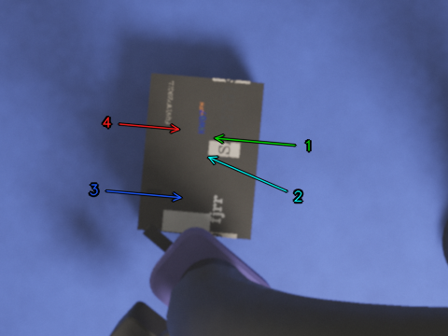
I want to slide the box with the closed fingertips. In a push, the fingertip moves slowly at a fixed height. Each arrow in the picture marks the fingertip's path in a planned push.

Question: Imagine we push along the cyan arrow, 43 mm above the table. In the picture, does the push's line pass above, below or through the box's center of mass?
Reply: Through it

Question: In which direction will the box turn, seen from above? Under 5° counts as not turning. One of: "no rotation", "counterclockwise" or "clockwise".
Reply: no rotation
